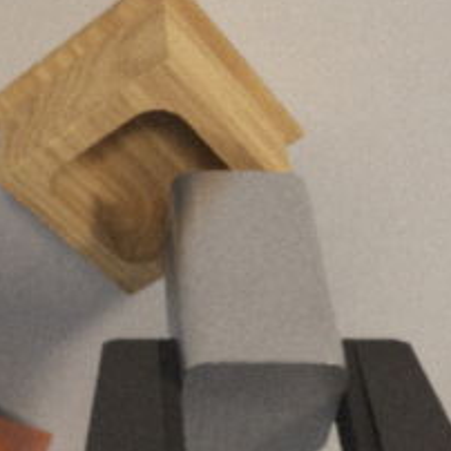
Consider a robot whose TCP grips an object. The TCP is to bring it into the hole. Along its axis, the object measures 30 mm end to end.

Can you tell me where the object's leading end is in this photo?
(232,223)
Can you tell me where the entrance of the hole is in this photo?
(147,192)
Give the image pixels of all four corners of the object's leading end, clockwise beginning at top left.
(169,170), (311,170), (290,270), (161,270)
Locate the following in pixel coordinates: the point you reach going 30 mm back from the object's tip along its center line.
(258,410)
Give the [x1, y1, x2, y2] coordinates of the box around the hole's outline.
[33, 95, 259, 273]
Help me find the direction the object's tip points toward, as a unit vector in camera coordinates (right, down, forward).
[0.00, -0.76, 0.65]
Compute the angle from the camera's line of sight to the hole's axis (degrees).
40°
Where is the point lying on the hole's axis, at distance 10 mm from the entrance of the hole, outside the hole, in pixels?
(150,245)
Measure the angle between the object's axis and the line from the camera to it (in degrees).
43°
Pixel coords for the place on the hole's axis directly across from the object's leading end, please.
(148,202)
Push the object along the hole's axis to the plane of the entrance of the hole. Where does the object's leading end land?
(231,212)
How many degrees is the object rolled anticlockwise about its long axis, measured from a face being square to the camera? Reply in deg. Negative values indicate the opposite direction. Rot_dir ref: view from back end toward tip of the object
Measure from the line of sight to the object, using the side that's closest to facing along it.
-12
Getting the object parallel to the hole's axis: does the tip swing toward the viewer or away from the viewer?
Away
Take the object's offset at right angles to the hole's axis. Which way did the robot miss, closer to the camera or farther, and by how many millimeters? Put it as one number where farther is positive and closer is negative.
+5.1 mm
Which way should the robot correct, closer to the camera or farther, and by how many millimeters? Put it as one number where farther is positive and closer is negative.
-5.1 mm
